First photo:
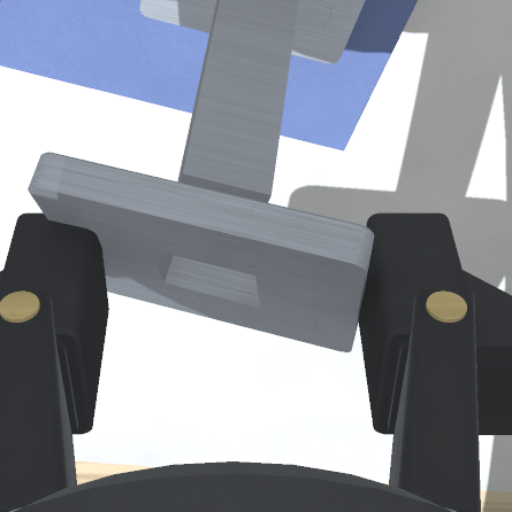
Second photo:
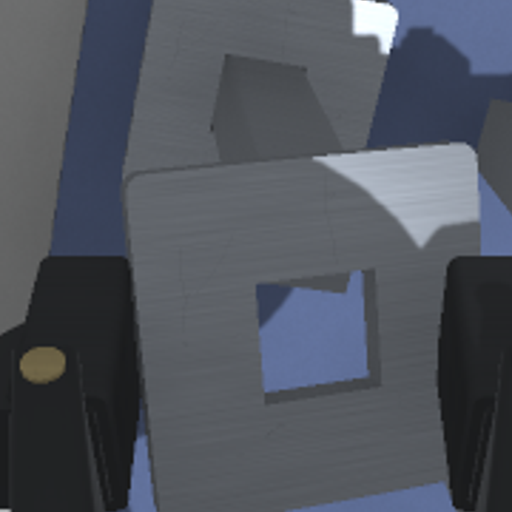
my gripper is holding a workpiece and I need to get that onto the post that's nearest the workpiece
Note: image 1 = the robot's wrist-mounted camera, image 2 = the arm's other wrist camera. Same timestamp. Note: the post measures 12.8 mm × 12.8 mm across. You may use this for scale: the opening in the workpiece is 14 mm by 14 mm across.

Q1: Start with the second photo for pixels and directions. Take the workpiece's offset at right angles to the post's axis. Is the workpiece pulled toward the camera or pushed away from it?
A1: pushed
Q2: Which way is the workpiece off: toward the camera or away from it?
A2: Away from the camera, 5.5 mm.
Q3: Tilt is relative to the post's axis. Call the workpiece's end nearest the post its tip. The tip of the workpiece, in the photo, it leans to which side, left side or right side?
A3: left
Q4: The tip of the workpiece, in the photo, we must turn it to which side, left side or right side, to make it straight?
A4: right
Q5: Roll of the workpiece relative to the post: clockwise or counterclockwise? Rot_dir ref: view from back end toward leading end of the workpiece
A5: counterclockwise
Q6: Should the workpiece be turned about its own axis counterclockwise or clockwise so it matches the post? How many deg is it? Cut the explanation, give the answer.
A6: clockwise, 13°
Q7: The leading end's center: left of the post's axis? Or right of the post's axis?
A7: left
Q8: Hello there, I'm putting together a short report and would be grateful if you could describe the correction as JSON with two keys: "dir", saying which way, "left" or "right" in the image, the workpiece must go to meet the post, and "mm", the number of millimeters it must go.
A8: {"dir": "right", "mm": 3.1}
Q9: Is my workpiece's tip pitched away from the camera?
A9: Yes.
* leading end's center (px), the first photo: (217, 246)
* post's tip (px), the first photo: (218, 210)
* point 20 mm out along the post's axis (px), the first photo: (197, 328)
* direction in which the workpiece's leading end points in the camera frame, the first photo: [0.27, -0.90, 0.33]
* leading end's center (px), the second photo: (308, 327)
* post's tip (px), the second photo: (307, 241)
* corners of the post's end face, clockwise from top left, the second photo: (267, 185), (370, 201), (345, 294), (246, 280)
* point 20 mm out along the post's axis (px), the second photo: (334, 319)
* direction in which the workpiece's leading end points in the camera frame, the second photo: [-0.27, -0.16, 0.95]
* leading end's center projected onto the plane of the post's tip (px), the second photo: (295, 286)
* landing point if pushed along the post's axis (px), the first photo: (228, 185)
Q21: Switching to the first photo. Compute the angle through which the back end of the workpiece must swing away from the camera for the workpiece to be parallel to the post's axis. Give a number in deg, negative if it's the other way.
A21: -17
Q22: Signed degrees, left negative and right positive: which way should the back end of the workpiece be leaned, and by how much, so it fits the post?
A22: +7°
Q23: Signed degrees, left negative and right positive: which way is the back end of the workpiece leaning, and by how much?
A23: -7°
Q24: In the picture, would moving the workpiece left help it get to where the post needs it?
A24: Yes
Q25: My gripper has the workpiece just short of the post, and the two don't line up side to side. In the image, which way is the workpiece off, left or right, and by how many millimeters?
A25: Right, 0.8 mm
